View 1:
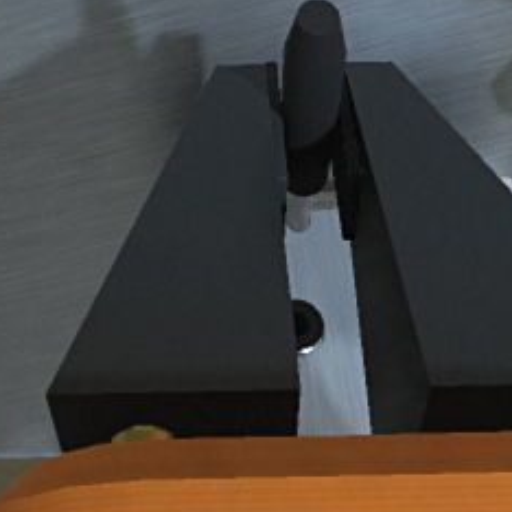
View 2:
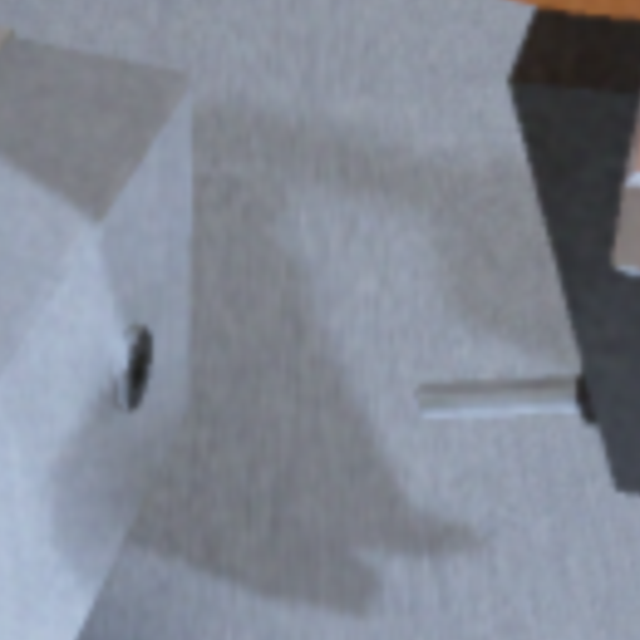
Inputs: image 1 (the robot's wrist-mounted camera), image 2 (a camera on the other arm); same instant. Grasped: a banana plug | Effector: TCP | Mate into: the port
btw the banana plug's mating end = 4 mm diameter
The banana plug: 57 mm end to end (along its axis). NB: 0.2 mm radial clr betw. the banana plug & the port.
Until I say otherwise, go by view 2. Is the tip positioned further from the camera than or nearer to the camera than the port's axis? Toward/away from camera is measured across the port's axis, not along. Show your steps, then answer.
View 2: tip at [418, 400], port at [138, 370]
View 1: tip at [297, 221], port at [297, 324]
Let g be the gap along the axis, d the offset away from view 2's camera, and s the offset downward in view 2
s ≈ -3.2 mm
In view 2 it looks 29.8 mm out along the axis: 0.96 g + 0.26 d = 29.8
In view 1 it looks -0.1 mm across the axis (right is positive): -0.87 d + 0.49 s = -0.1
Solving: g = 31.5 mm, d = -1.7 mm
Final answer: Nearer
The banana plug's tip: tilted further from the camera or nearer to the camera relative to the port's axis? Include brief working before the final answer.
If it were straight, the banana plug would be seen about 86° from end-on
It's seen about 76° from end-on
Its rear end leans 86 - 76 = 10° nearer to the camera, so its tip points further from the camera
Final answer: Further
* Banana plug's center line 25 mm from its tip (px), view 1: [305, 149]
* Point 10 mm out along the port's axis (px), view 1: [297, 287]
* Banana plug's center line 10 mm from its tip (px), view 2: [509, 396]
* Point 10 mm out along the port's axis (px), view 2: [225, 389]
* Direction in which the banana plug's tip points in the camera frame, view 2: [-0.96, 0.00, 0.28]
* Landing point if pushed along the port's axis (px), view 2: [140, 340]
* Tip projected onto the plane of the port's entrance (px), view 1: [296, 344]
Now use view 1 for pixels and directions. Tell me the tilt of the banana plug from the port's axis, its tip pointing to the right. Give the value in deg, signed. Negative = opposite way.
-2
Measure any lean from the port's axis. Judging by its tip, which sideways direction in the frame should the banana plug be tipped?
Right
